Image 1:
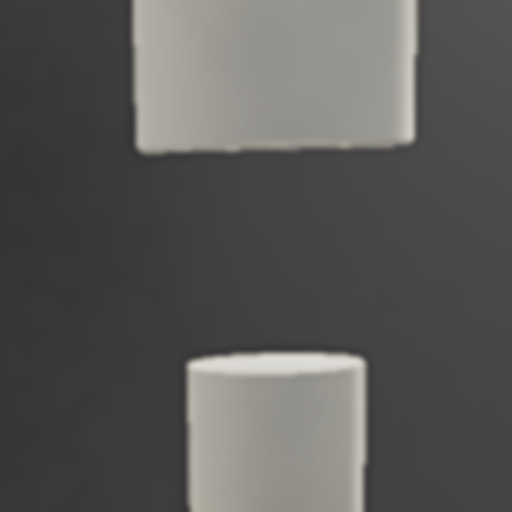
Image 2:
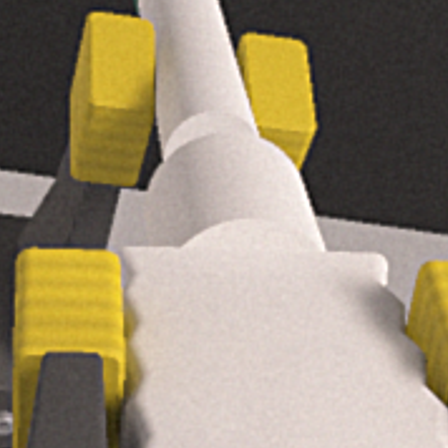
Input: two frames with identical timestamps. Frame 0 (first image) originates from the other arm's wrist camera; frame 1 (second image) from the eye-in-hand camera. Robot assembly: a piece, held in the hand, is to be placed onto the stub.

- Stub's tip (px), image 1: (275, 363)
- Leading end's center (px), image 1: (274, 147)
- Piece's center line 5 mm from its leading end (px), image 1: (274, 69)
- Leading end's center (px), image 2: (224, 206)
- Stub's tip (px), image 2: (213, 158)
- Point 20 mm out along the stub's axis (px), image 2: (229, 226)
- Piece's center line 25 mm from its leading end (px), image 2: (248, 308)
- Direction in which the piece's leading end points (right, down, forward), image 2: [-0.05, -0.53, 0.85]
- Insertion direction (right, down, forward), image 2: [-0.05, -0.53, 0.85]
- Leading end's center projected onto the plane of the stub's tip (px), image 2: (213, 158)
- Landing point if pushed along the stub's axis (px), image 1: (275, 363)
